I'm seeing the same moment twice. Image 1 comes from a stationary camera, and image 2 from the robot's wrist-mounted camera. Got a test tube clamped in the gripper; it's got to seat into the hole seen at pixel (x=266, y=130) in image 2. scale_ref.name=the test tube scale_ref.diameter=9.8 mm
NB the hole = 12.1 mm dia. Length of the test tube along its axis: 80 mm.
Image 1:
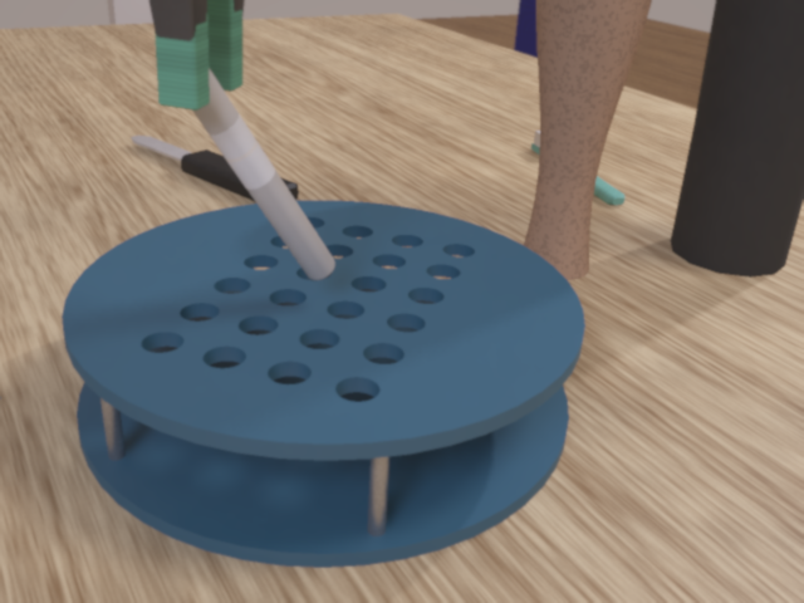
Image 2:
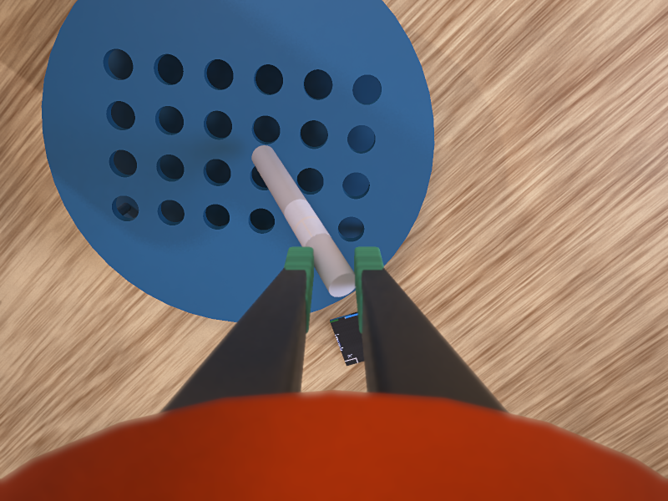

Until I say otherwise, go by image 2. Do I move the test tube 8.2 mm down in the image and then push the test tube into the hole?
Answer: Not yet. That move goes the wrong way. Tilt the test tube's rear end 24° left and 20° up in the image, pivoting on its tip. Shift the test tube 8.2 mm up in the image. Then guide it straight in.
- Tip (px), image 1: (322, 269)
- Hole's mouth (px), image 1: (345, 309)
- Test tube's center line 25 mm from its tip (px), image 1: (284, 214)
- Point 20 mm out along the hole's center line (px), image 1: (347, 252)
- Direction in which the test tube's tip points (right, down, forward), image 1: [0.38, 0.63, 0.67]
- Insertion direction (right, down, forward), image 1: [-0.05, 0.89, 0.46]
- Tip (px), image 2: (262, 155)
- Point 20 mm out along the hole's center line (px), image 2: (259, 137)
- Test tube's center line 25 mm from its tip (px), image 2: (283, 188)
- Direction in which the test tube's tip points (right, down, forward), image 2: [-0.40, -0.62, 0.67]
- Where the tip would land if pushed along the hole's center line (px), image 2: (266, 149)
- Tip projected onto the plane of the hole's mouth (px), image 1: (321, 305)
